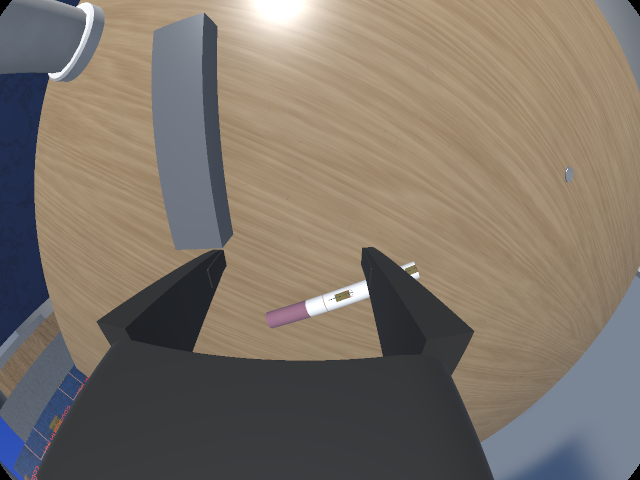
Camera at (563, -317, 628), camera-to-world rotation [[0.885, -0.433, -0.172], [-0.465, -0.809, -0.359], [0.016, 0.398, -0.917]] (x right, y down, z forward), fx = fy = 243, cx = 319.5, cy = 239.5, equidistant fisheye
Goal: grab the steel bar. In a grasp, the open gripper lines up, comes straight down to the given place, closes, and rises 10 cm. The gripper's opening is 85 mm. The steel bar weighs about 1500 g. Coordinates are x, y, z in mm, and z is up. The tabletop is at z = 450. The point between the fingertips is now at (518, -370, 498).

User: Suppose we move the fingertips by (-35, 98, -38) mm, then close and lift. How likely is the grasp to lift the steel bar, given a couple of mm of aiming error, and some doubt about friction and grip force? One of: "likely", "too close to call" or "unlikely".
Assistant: too close to call

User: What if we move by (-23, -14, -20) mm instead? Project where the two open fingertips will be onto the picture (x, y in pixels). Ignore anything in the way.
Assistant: (222, 272) and (335, 272)

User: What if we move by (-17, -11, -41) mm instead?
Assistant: (233, 253) and (338, 251)

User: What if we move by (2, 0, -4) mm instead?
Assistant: (229, 253) and (362, 251)

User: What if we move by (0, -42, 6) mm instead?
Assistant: (259, 310) and (386, 307)
